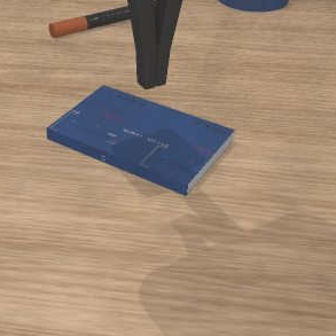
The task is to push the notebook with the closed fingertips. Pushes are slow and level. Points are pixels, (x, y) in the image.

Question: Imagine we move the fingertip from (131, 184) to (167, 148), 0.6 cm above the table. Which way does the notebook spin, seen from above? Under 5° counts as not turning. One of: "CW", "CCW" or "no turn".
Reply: CCW
